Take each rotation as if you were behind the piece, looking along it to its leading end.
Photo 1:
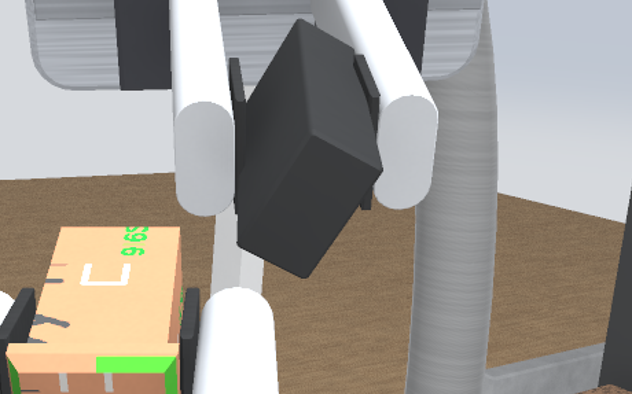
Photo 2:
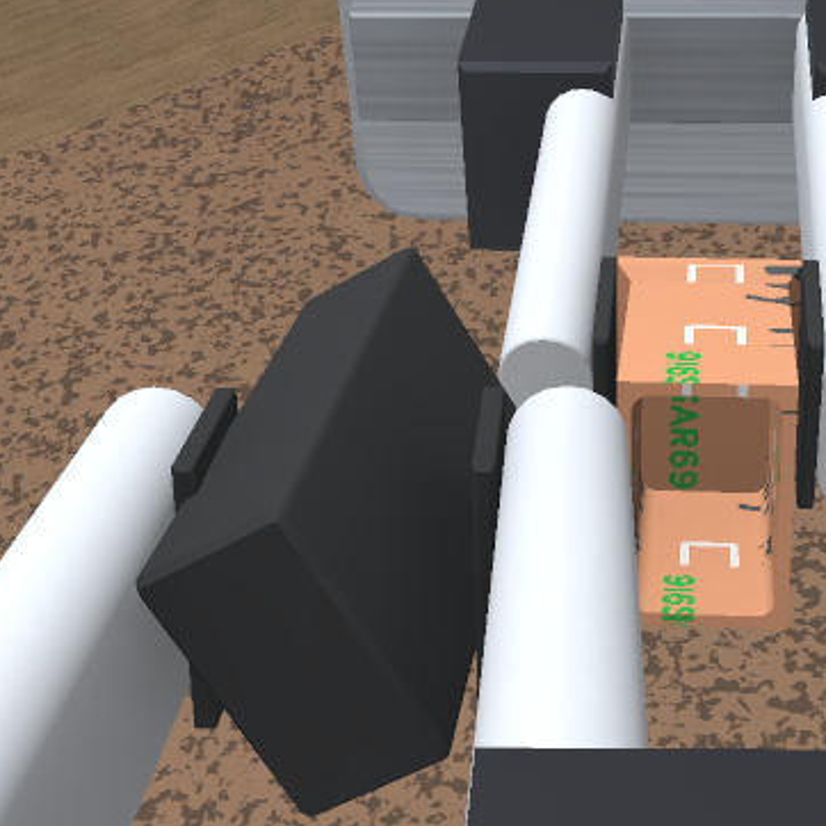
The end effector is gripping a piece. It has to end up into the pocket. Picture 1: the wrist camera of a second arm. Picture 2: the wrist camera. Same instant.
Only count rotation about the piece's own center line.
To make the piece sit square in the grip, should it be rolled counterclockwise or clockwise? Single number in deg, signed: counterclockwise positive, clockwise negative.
-30
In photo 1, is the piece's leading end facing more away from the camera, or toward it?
toward
